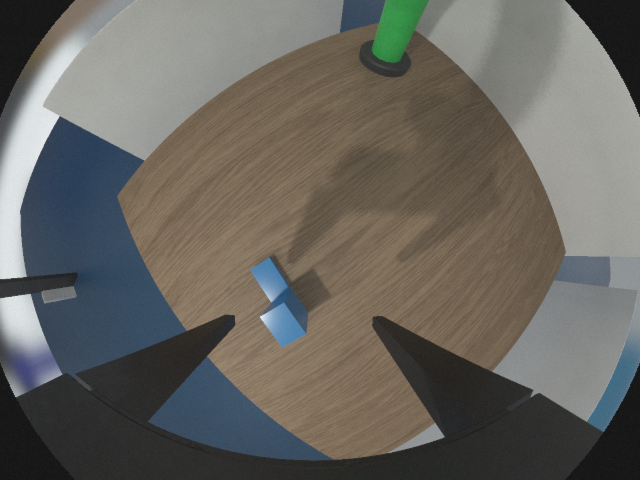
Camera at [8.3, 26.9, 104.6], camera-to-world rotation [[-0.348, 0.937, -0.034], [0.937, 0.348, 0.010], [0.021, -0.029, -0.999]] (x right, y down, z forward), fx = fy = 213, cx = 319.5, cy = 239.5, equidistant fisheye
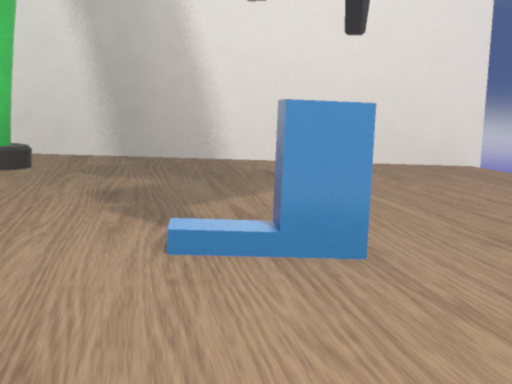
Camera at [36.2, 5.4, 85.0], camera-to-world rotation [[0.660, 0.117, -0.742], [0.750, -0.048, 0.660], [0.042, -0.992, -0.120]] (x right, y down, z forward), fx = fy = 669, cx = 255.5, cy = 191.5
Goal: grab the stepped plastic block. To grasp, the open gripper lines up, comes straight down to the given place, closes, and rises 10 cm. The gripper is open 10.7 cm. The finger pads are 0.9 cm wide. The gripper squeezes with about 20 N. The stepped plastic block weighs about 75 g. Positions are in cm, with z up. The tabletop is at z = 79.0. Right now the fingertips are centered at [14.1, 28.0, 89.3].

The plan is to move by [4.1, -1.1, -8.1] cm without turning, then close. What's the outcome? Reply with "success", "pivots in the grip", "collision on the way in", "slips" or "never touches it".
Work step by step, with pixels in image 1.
Open fingertips: [242, 323] and [332, 326]
Their height above the table: 2.1 cm
Way in: clear.
The fingers overlap it by 4.4 cm from their tips.
They meet a corner or a slope.
That's too steep for friction to hold.
Answer: slips
